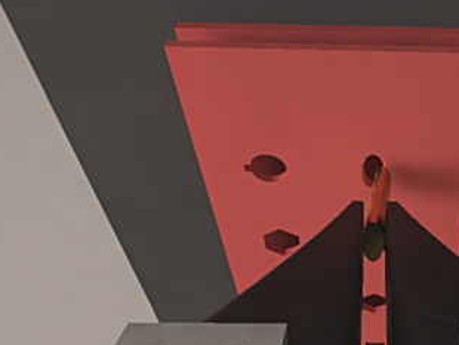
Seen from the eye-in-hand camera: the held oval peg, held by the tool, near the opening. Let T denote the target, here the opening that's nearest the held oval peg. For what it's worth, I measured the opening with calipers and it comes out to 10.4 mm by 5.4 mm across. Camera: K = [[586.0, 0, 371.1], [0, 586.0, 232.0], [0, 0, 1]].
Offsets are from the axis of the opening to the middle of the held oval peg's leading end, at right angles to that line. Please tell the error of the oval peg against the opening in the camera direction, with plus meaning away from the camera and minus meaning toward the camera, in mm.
+1.2 mm
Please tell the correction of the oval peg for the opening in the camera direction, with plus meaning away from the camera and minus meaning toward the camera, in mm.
-1.2 mm
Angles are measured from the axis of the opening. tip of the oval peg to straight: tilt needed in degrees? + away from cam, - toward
-20°
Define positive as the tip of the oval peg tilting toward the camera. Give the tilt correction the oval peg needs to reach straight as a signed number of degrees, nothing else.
20
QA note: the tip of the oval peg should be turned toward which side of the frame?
Left
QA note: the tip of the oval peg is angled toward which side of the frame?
Right
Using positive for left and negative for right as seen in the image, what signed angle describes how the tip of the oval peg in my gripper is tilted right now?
-2°
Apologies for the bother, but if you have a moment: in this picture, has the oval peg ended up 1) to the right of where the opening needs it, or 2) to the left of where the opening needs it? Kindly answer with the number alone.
1
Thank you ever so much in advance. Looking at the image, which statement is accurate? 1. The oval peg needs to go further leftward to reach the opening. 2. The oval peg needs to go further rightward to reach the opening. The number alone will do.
1
